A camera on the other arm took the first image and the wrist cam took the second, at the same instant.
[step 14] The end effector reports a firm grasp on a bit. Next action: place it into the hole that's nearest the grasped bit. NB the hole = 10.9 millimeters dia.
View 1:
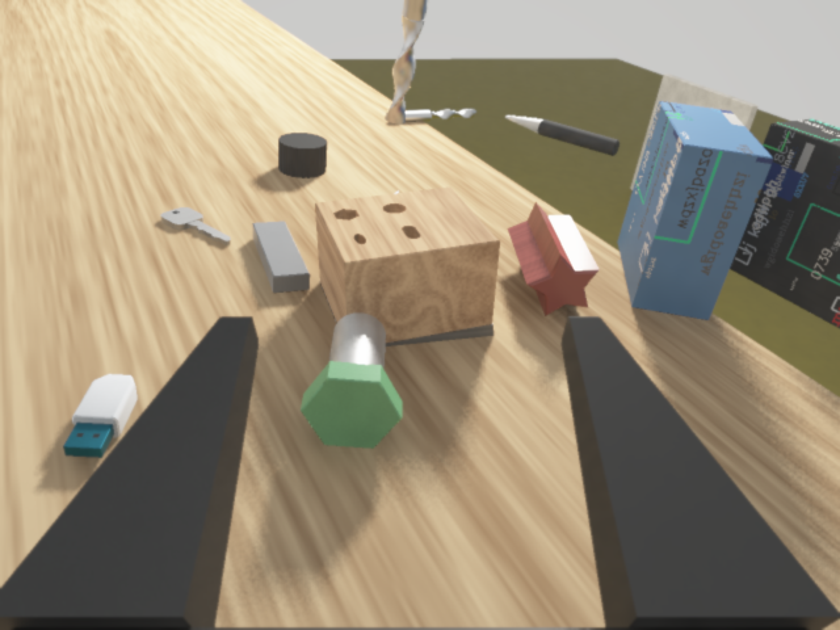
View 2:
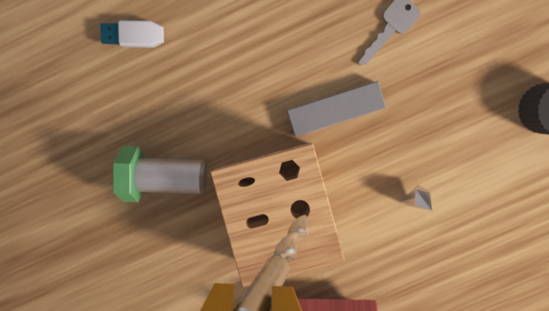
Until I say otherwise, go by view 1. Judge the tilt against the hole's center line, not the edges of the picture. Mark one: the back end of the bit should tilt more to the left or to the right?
left
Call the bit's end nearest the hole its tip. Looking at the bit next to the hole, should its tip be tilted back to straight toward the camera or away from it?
Its tip should be tilted back toward the camera.
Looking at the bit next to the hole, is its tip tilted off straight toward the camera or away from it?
Its tip is tilted off away from the camera.
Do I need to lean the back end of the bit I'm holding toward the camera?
No.
